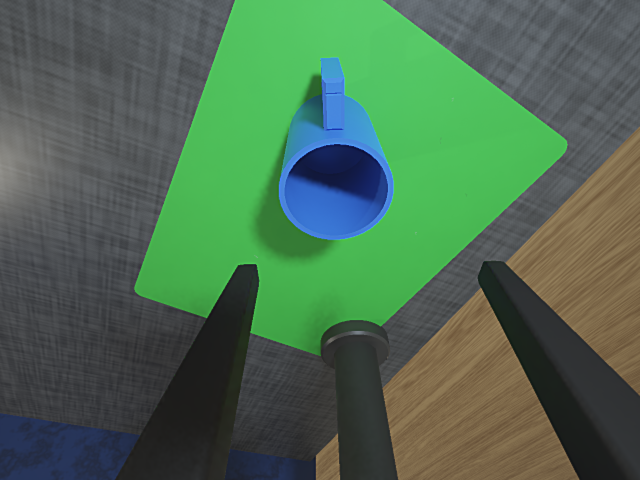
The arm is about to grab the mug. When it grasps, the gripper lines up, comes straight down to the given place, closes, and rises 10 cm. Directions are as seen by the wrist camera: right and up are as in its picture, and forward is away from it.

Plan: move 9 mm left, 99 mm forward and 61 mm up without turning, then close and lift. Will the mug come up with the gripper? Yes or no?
Yes

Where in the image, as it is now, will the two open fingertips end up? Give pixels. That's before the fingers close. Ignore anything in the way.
(272, 165) and (396, 164)

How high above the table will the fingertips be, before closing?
69 mm
